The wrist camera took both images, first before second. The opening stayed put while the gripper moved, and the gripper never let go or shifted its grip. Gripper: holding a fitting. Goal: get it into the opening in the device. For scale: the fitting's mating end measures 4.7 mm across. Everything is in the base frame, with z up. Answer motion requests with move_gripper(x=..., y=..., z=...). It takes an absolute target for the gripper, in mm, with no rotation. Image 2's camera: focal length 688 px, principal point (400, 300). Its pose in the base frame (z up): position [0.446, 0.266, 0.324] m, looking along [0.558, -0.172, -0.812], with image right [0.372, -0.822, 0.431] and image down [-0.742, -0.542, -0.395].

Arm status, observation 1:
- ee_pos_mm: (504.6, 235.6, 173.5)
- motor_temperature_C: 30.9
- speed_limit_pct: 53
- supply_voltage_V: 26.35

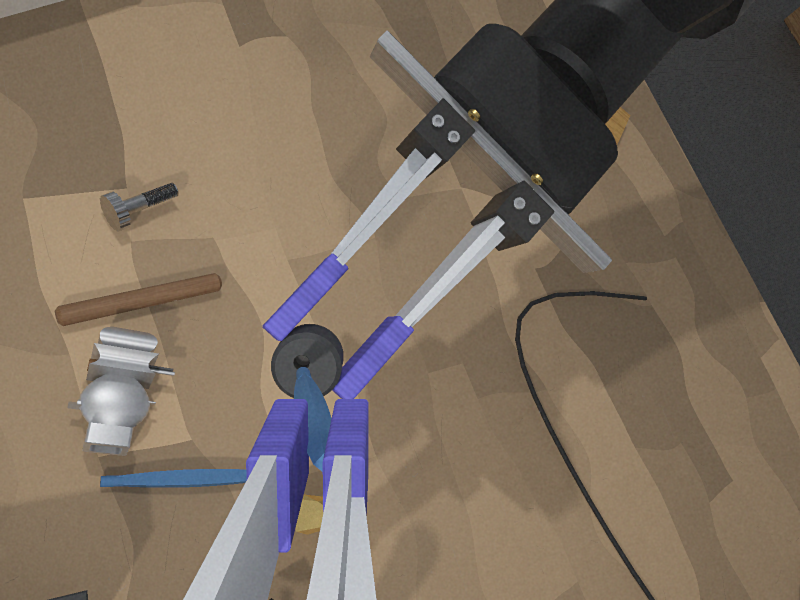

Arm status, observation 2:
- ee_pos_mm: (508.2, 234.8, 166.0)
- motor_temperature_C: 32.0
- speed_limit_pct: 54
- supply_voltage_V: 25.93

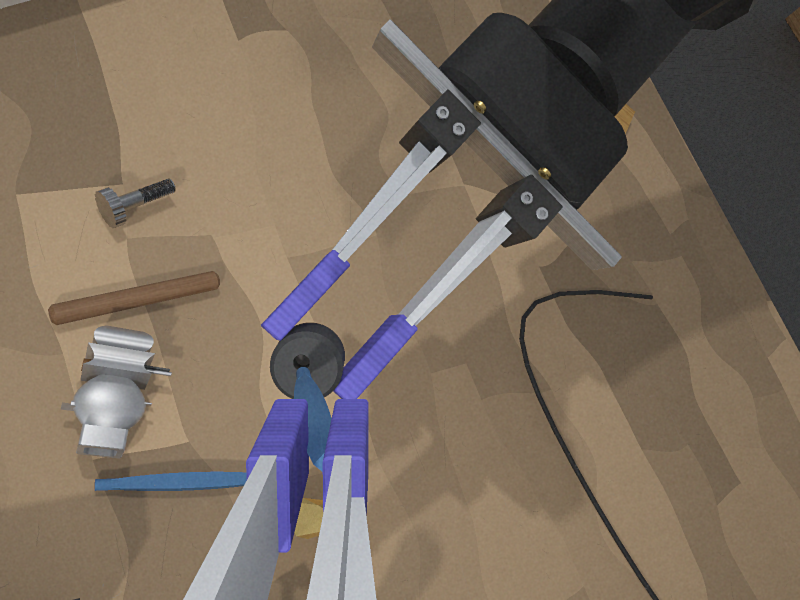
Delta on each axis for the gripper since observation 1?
(3.6, -0.8, -7.5)
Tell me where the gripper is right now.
(508.2, 234.8, 166.0)
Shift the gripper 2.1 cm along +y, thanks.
move_gripper(x=508.2, y=255.8, z=166.0)
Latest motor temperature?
32.0 C
